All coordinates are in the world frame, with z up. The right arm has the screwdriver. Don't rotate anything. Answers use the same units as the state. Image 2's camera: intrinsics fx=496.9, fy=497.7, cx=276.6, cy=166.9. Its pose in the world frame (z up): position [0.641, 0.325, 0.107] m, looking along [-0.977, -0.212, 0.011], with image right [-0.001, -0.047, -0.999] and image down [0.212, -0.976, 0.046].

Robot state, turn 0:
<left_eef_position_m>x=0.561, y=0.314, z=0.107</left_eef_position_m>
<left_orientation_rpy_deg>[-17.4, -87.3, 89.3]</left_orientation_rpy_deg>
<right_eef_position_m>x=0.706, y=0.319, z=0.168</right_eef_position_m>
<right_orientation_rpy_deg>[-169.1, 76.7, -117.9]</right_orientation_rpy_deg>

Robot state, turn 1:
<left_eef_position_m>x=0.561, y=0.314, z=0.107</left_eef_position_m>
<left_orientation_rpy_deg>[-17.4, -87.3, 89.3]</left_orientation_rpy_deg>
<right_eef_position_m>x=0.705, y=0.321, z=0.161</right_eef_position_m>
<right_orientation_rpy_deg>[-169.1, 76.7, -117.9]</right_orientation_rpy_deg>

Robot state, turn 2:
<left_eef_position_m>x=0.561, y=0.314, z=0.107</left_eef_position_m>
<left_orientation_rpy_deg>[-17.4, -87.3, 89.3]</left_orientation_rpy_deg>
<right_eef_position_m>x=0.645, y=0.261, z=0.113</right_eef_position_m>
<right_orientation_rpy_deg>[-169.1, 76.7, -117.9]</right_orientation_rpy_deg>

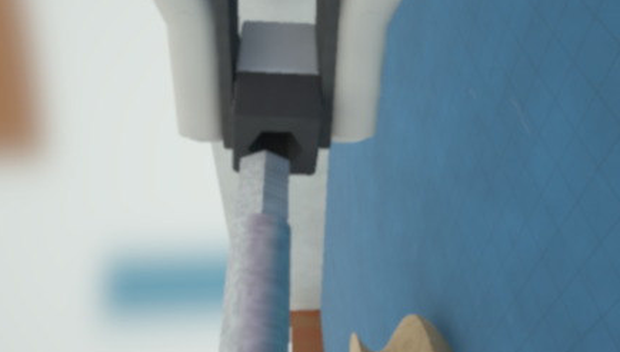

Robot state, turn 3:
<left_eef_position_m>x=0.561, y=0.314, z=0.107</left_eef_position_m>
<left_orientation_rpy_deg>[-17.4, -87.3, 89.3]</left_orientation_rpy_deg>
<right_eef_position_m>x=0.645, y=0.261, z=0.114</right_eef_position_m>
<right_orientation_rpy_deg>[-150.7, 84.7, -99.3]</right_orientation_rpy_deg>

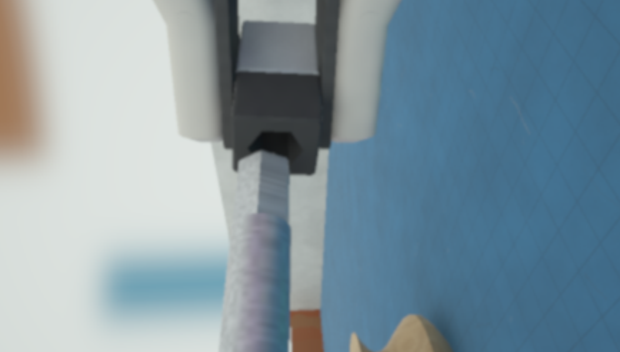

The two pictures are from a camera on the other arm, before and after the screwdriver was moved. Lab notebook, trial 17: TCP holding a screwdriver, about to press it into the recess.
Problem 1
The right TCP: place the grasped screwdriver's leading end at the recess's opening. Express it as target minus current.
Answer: x=-0.001, y=0.002, z=-0.002

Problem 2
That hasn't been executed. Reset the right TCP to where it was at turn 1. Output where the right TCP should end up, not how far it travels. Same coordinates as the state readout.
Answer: x=0.705, y=0.321, z=0.161
